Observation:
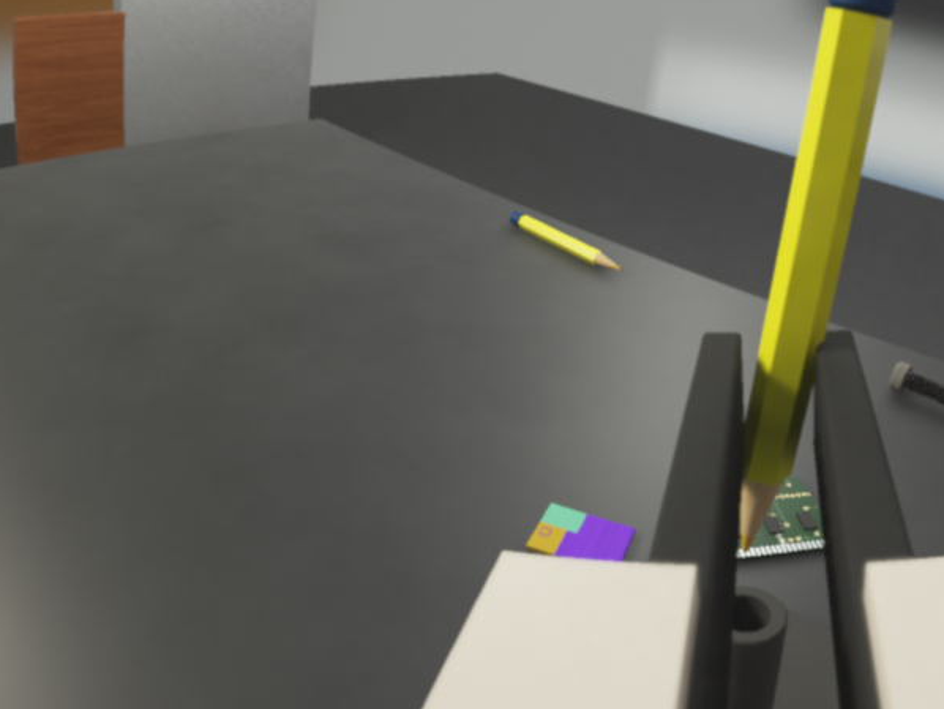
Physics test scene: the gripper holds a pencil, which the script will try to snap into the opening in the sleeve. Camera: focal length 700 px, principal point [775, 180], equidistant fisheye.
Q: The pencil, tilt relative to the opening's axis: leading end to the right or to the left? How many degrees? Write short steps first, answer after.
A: Leading end at [744, 551]
50 mm back along its center line: [799, 307]
If it were straight, that would be at [770, 299]
The difference has a component of 29.5 px to the right
At about 6.63 px/mm, that's 29.5 / 6.63 = 4.4 mm
Its tail end leans asin(4.4 / 50) = 5° that way, so its leading end points to the left
Final answer: 5° left

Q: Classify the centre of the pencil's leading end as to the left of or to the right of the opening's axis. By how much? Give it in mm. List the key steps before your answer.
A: Leading end at [744, 551], opening at [744, 612]
Gap along the axis ≈ 15.0 mm
Pushed straight in, it lands at [739, 606]
Its miss has a component of 6.5 px to the left
Scale that way ≈ 5.24 px/mm
Offset = 6.5 / 5.24 = 1.2 mm
Final answer: 1.2 mm left

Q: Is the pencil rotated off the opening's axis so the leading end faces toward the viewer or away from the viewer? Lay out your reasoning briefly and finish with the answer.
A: If it were straight, the pencil would be seen about 49° from end-on
It's seen about 47° from end-on
Its tail end leans 49 - 47 = 2° toward the viewer, so its leading end points away from the viewer
Final answer: Away

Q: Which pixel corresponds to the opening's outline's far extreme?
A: [746, 595]

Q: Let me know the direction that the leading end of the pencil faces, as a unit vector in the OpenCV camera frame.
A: [-0.18, 0.96, 0.21]

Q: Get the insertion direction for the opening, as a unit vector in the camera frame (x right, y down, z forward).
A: [-0.10, 0.98, 0.18]

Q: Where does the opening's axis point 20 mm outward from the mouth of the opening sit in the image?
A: [753, 537]
